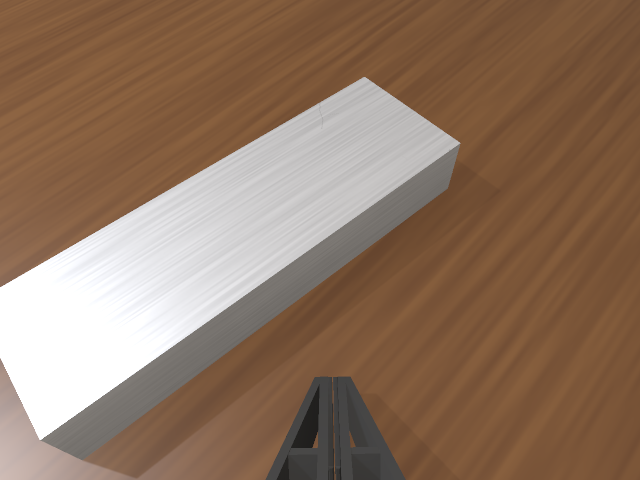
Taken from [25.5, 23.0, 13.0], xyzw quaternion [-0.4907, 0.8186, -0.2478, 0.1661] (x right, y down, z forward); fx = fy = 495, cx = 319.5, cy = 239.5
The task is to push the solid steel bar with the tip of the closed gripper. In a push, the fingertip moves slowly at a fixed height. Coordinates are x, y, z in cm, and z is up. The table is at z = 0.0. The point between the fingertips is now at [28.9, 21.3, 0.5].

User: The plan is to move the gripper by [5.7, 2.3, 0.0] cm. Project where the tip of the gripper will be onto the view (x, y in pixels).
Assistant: [173, 264]

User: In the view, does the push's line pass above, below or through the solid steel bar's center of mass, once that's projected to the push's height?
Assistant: Below it

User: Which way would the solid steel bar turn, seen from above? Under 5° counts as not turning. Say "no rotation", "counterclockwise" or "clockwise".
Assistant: clockwise
